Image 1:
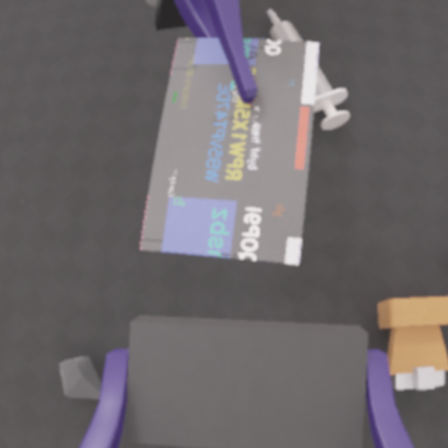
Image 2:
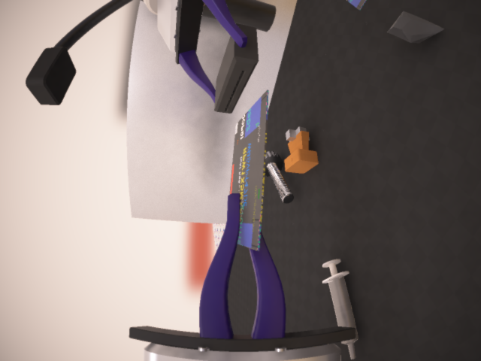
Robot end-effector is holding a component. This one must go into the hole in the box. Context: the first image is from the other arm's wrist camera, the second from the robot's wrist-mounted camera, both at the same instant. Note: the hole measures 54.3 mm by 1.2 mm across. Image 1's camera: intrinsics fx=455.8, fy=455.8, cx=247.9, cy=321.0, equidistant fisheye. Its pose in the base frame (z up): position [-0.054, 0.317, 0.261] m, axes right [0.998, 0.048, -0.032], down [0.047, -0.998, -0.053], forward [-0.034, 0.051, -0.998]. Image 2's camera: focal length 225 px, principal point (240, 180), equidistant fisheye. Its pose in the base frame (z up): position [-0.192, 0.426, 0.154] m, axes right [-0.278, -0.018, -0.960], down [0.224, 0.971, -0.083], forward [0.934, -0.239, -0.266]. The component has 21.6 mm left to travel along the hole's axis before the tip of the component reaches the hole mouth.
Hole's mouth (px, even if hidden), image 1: (258, 322)
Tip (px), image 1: (217, 256)
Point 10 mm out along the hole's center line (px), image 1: (260, 290)
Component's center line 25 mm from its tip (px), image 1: (226, 184)
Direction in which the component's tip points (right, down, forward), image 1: [-0.12, 0.99, 0.00]
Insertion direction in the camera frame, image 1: [-0.05, 1.00, -0.07]
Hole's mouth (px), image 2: (233, 93)
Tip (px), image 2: (249, 109)
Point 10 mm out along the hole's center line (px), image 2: (233, 104)
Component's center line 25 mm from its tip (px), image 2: (247, 144)
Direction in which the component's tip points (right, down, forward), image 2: [0.08, -0.98, 0.19]
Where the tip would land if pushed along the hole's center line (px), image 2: (249, 84)
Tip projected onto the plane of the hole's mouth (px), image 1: (213, 321)
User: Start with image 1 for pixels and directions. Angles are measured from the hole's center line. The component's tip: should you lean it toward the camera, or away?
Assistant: toward
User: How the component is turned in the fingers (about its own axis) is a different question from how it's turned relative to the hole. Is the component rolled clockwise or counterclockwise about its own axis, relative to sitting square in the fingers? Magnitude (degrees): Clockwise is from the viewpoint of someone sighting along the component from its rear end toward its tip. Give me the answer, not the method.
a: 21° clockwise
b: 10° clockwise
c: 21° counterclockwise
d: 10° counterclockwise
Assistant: a
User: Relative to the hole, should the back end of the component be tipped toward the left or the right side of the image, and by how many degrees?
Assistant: Toward the left side, 4 degrees
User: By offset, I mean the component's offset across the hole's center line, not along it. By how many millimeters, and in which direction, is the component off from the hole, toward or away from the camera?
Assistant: 8.5 mm away from the camera
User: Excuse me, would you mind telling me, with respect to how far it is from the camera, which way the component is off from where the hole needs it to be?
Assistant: Too far from the camera
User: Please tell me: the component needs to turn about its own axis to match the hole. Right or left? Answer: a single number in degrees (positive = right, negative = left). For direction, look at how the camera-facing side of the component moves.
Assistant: 4
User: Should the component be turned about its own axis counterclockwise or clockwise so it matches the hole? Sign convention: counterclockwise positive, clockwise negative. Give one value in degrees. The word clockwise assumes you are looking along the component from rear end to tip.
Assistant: 4
